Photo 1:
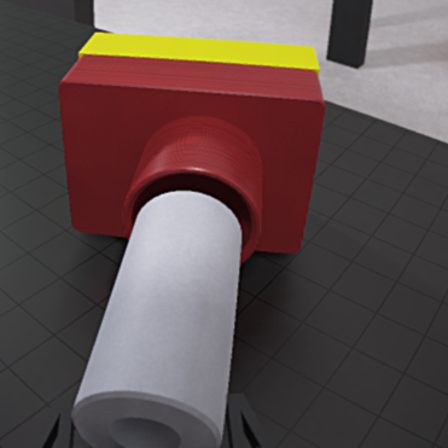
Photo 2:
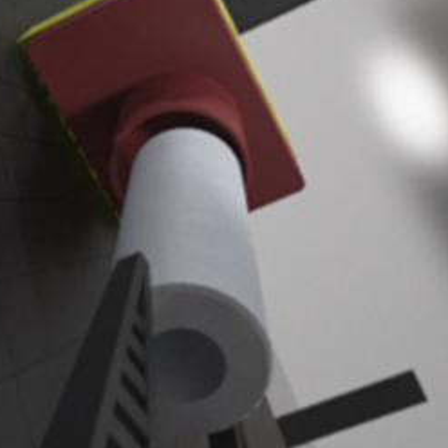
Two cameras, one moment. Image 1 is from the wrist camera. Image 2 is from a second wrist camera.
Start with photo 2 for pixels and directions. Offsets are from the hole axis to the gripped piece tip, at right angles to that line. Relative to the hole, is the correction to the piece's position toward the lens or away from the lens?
Away from the lens
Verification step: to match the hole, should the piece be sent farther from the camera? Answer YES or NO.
YES
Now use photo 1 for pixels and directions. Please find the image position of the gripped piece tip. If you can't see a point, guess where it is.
(187, 235)
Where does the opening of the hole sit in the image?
(190, 227)
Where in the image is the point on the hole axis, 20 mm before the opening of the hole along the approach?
(181, 273)
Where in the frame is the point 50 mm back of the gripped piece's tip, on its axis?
(157, 380)
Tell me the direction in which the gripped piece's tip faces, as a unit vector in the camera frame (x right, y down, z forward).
[0.18, -0.46, 0.87]
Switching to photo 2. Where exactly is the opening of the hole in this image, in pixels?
(177, 172)
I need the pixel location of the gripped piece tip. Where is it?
(185, 180)
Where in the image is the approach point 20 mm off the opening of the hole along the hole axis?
(176, 209)
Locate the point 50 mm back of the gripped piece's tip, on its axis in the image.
(183, 306)
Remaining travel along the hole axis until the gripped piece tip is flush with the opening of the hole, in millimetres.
6.8 mm
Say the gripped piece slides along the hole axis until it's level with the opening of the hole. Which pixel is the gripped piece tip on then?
(186, 168)
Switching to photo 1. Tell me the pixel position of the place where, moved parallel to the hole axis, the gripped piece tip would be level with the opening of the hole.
(190, 220)
